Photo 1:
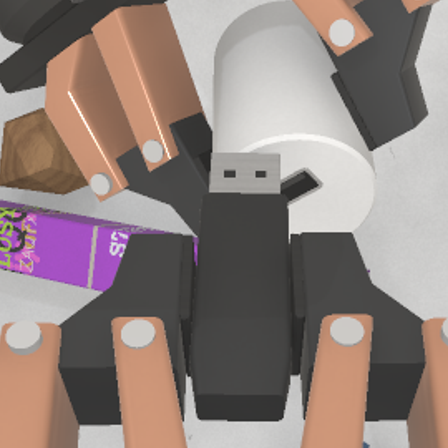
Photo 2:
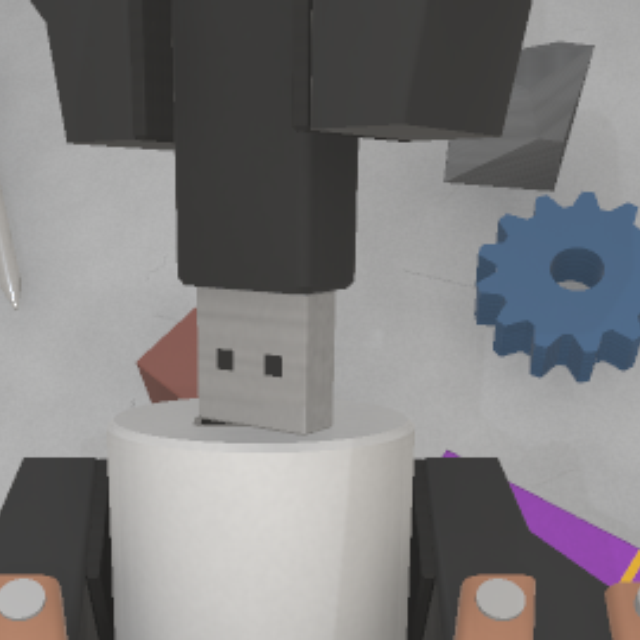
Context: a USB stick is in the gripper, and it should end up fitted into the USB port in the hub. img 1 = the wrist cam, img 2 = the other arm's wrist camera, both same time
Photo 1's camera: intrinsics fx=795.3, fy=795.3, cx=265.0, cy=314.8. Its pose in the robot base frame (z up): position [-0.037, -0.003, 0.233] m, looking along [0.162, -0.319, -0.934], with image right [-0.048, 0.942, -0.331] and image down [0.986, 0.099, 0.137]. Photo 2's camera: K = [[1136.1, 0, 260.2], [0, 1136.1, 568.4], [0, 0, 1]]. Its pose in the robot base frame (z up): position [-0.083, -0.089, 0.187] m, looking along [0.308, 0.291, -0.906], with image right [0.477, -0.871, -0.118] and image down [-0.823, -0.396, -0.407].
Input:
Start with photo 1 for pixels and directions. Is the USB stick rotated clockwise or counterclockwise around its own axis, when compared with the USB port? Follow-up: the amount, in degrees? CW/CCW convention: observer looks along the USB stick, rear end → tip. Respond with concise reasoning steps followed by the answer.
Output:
Across its tip, its midline runs from [211, 161] to [279, 162]
Matched to the USB port, that would run from [219, 177] to [273, 146]
So it's rolled about 37° clockwise
So: clockwise, 37 degrees

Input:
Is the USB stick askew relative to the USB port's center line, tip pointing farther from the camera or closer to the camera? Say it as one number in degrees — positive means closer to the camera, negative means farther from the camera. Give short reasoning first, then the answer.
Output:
If it were straight, the USB stick would be seen about 43° from end-on
It's seen about 41° from end-on
Its rear end leans 43 - 41 = 2° closer to the camera, so its tip points farther from the camera
So: -2

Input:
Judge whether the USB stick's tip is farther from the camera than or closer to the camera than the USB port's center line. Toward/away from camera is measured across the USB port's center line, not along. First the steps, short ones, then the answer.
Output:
Photo 1: tip at [245, 161], USB port at [285, 192]
Photo 2: tip at [264, 423], USB port at [263, 421]
Let g be the gap along the axis, d the offset away from photo 1's camera, and s the offset to the right in photo 1
s ≈ -6.9 mm
In photo 1 it looks -5.8 mm out along the axis: 0.71 g + 0.7 d + 0.02 s = -5.8
In photo 2 it looks -0.2 mm out along the axis: 0.99 g + 0.13 d + 0.09 s = -0.2
Solving: g = 1.7 mm, d = -9.8 mm
So: closer

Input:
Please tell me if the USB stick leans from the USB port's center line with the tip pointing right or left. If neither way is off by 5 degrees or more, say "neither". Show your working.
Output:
Tip at [245, 161]
50 mm back along its center line: [240, 403]
If it were straight, that would be at [251, 410]
The difference has a component of 10.4 px left
At about 7.2 px/mm, that's 10.4 / 7.2 = 1.4 mm
Its rear end leans asin(1.4 / 50) = 2° that way, so its tip points right
So: neither

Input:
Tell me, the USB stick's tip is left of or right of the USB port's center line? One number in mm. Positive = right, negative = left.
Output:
-6.9

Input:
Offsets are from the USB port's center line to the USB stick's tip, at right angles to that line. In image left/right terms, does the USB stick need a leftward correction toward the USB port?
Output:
No
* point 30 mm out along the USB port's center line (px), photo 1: [293, 322]
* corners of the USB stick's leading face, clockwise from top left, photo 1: [211, 151], [280, 152], [279, 172], [212, 171]
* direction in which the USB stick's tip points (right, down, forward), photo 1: [0.00, -0.79, 0.62]
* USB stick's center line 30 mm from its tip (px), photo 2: [265, 58]
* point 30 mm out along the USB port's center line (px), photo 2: [263, 99]
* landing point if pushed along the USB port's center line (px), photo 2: [264, 443]
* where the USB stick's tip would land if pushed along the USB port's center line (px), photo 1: [245, 154]

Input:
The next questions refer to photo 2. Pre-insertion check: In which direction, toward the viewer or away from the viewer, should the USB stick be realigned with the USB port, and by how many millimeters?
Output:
Away from the viewer, 12.1 mm
